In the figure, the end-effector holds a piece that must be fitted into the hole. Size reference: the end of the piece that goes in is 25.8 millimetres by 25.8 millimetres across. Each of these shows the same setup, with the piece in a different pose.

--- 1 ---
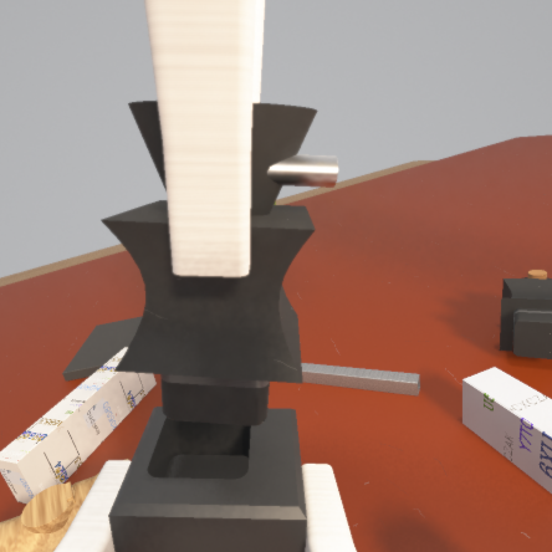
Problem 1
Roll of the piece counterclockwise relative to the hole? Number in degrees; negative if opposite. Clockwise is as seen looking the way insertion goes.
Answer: -2.4
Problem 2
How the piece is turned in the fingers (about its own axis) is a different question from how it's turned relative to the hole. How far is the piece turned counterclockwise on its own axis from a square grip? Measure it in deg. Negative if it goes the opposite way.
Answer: -2.5
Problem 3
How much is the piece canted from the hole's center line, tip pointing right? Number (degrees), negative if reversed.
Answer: -2.4
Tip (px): [220, 395]
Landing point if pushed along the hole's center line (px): [222, 442]
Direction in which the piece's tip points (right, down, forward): [-0.03, 0.95, 0.32]
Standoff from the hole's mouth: 16 mm

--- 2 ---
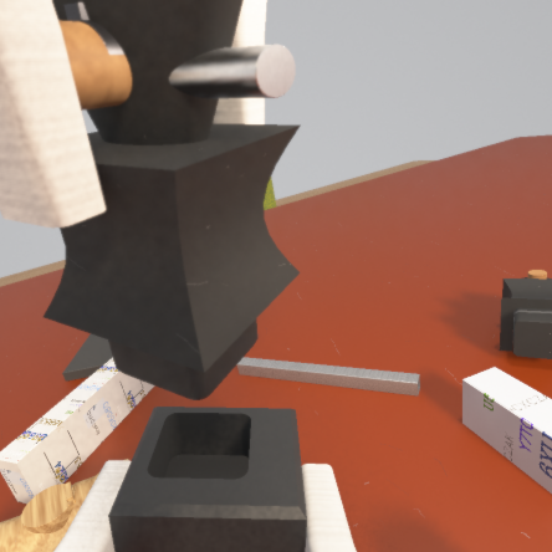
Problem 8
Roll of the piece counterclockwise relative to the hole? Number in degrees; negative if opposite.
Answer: -27.3
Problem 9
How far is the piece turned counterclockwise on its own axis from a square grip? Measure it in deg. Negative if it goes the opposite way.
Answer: 0.0
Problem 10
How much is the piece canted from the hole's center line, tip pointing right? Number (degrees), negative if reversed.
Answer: 4.1
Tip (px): [189, 354]
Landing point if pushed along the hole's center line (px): [197, 459]
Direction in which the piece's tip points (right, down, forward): [0.05, 0.87, 0.50]
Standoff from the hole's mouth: 32 mm

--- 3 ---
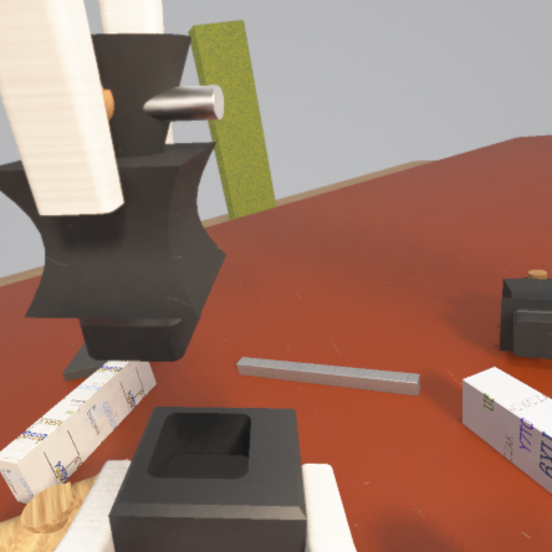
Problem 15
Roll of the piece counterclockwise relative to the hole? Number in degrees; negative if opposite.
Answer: -3.8
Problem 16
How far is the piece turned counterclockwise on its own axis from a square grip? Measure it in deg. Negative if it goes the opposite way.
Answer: -3.8
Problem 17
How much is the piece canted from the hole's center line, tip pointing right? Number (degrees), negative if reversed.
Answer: 3.5
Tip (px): [149, 335]
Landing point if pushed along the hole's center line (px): [158, 418]
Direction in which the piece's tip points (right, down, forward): [0.04, 0.89, 0.45]
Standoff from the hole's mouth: 28 mm

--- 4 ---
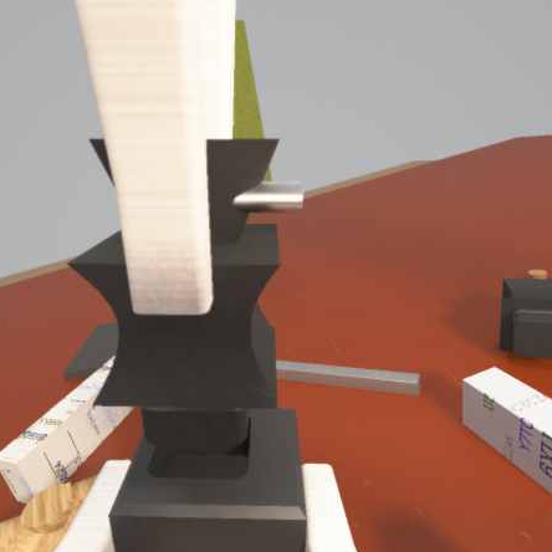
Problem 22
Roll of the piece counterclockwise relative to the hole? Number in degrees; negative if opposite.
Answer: 0.0
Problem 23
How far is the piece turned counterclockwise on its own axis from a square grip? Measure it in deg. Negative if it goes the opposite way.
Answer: 0.0
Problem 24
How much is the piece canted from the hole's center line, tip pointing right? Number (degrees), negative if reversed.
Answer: 0.0
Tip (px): [201, 414]
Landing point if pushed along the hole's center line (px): [203, 442]
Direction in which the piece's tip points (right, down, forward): [0.00, 0.93, 0.36]
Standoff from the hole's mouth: 10 mm

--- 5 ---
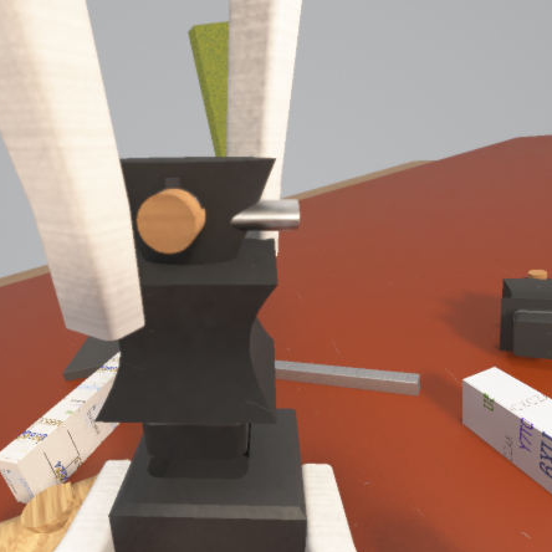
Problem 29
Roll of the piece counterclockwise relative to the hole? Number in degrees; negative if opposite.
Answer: 0.0
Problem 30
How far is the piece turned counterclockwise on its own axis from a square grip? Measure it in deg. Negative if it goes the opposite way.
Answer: 28.3
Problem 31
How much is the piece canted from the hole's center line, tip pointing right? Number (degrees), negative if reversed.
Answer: 0.5
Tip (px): [202, 426]
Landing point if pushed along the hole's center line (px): [203, 442]
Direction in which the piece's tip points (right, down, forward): [0.01, 0.93, 0.36]
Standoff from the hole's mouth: 5 mm

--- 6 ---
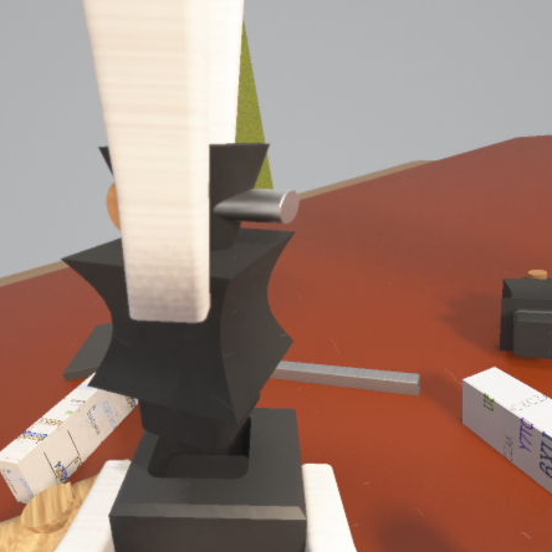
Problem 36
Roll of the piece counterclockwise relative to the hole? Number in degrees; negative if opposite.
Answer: -20.8
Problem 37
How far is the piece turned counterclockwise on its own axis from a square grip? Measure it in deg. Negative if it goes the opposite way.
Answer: -20.9
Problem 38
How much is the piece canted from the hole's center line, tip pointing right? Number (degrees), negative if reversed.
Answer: 1.3
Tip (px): [203, 413]
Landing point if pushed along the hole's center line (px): [205, 436]
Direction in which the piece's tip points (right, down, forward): [0.02, 0.93, 0.37]
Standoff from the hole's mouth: 8 mm

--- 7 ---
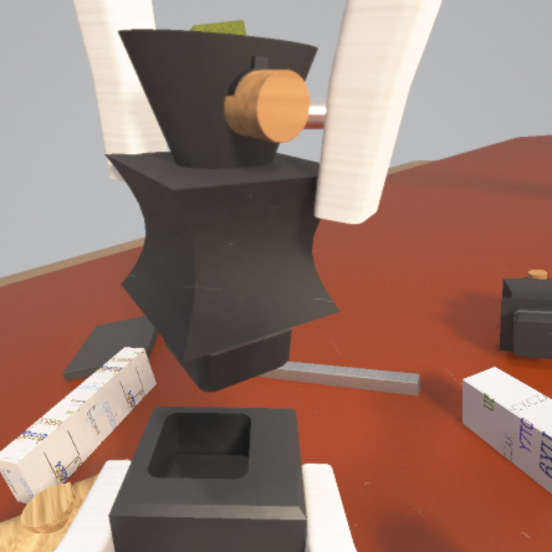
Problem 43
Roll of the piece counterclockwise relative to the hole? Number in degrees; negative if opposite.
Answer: 34.6
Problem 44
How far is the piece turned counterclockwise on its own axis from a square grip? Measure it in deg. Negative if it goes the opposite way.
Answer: -26.4
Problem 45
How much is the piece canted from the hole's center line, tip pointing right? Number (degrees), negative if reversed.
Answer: -1.5
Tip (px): [225, 353]
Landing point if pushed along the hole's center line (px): [228, 435]
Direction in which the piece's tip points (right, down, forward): [-0.04, 0.89, 0.45]
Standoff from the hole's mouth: 27 mm

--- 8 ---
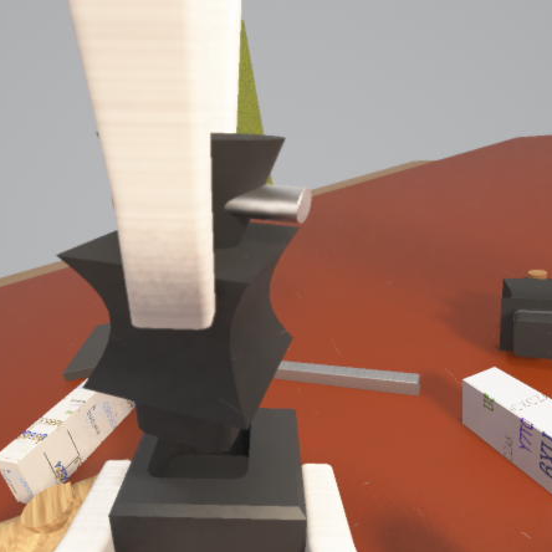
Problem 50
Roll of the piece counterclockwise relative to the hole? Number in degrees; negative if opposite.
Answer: -16.9
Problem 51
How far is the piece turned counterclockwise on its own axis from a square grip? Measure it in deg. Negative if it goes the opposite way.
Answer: -16.9
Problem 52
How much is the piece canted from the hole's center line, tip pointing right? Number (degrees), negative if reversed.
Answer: -0.6
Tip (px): [201, 411]
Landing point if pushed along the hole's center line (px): [203, 442]
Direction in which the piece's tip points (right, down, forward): [-0.02, 0.91, 0.42]
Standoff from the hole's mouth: 10 mm
